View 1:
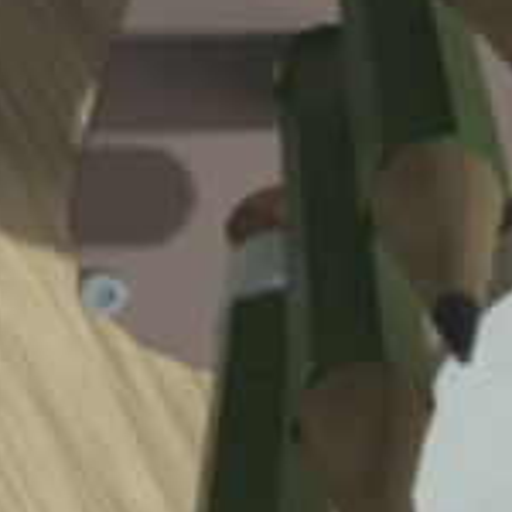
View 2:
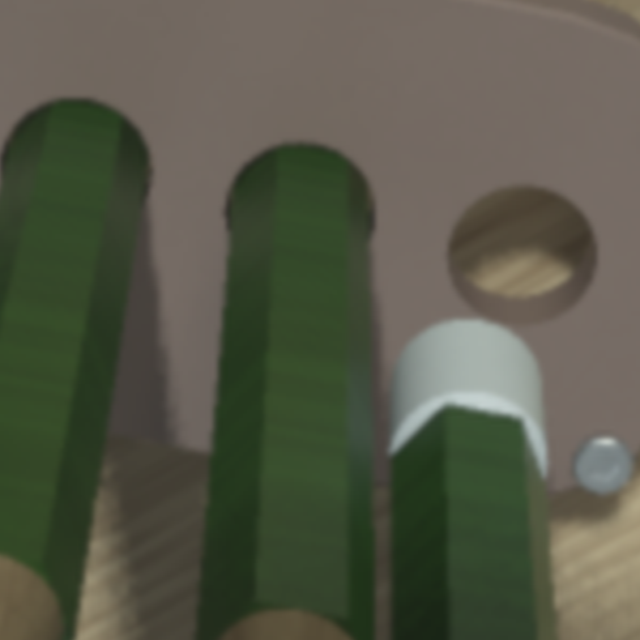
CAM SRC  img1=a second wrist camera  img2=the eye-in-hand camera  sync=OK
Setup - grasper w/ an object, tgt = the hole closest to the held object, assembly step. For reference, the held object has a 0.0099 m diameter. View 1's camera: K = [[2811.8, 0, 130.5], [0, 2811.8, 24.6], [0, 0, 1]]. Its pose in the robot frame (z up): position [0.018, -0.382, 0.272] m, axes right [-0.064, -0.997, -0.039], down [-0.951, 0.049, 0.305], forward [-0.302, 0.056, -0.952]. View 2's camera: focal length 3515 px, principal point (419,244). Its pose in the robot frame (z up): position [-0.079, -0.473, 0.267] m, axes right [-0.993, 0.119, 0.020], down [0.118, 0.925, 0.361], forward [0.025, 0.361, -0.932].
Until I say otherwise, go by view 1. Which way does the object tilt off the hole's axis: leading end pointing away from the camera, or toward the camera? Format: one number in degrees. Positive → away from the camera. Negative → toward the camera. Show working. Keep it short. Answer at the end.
Leading end at (281,282)
30 mm back along its center line: (268,434)
If it were straight, that would be at (286,441)
The difference has a component of 7.7 px toward the camera
At about 12.29 px/mm, that's 7.7 / 12.29 = 0.6 mm
Its back end leans asin(0.6 / 30) = 1° that way, so its leading end points away from the camera
Answer: 1

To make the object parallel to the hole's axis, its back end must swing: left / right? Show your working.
Leading end at (281,282)
30 mm back along its center line: (268,434)
If it were straight, that would be at (286,441)
The difference has a component of 17.6 px left
At about 13.56 px/mm, that's 17.6 / 13.56 = 1.3 mm
Its back end leans asin(1.3 / 30) = 2° that way, so its leading end points right
Answer: right

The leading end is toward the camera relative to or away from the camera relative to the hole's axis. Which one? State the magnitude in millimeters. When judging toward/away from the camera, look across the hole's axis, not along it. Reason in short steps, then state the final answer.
View 1: leading end at (281,282), hole at (281,240)
View 2: leading end at (465,381), hole at (522,256)
Let g be the gap along the axis, d the offset away from view 1's camera, and s the offset to the right in view 1
s ≈ -0.2 mm
In view 1 it looks 3.5 mm out along the axis: 0.38 g + 0.93 d = 3.5
In view 2 it looks -4.8 mm across the axis (right is positive): 1.0 d + 0.03 s = -4.8
Solving: g = 20.9 mm, d = -4.8 mm
Answer: toward, 4.8 mm
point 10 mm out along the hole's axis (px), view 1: (283,283)
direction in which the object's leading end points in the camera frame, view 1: [0.08, -0.29, 0.95]
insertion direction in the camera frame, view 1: [0.04, -0.31, 0.95]
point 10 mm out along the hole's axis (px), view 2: (529,309)
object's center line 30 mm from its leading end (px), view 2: (473,607)
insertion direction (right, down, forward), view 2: [-0.02, -0.36, 0.93]
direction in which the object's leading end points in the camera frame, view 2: [0.00, -0.40, 0.92]
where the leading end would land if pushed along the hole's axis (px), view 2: (456,265)
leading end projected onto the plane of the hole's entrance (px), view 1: (278,192)
